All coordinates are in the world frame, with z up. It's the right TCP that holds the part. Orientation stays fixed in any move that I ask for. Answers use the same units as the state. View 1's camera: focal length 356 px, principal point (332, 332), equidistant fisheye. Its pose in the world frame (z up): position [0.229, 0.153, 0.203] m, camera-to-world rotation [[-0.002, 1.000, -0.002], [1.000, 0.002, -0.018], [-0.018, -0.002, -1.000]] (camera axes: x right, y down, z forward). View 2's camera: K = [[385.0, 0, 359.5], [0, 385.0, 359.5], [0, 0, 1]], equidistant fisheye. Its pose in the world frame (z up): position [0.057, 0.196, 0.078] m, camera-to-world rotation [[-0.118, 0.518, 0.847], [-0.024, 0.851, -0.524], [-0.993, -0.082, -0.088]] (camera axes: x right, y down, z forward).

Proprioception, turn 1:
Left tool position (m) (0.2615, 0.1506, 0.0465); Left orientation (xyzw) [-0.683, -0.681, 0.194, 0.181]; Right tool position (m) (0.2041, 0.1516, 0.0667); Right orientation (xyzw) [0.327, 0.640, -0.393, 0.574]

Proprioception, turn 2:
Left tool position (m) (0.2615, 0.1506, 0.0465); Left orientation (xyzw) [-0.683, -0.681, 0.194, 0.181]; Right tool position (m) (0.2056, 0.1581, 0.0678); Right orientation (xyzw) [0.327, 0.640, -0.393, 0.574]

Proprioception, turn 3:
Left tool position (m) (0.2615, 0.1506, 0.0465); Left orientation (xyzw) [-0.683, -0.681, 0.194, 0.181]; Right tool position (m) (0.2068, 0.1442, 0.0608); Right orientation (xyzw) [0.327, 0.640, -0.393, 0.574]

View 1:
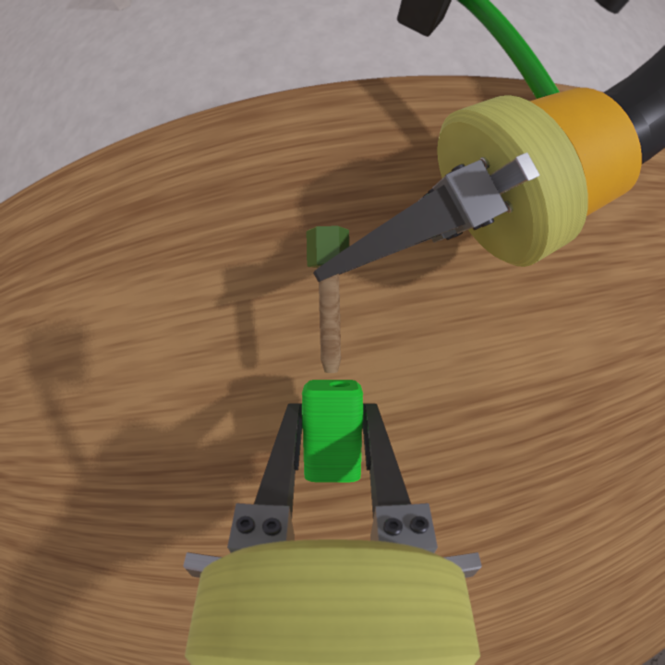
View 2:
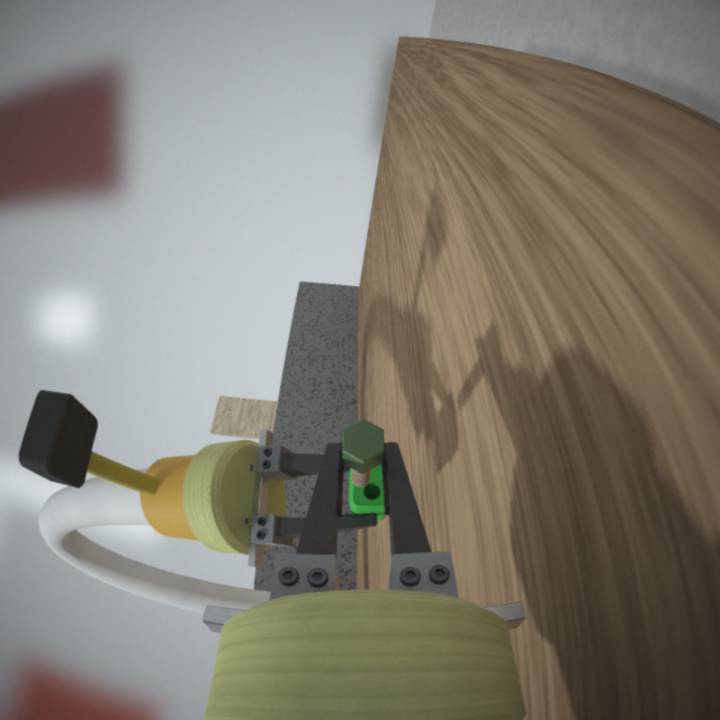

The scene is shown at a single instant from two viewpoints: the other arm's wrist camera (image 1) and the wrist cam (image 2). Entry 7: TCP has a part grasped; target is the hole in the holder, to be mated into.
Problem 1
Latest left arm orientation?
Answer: [-0.683, -0.681, 0.194, 0.181]

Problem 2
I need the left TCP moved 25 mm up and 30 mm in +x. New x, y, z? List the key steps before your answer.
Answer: Now at (0.2615, 0.1506, 0.0465)
Move by (0.0300, 0.0000, 0.0250)
x: 0.2615 + 0.0300 = 0.2915
y: 0.1506 + 0.0000 = 0.1506
z: 0.0465 + 0.0250 = 0.0715
Final answer: (0.2915, 0.1506, 0.0715)
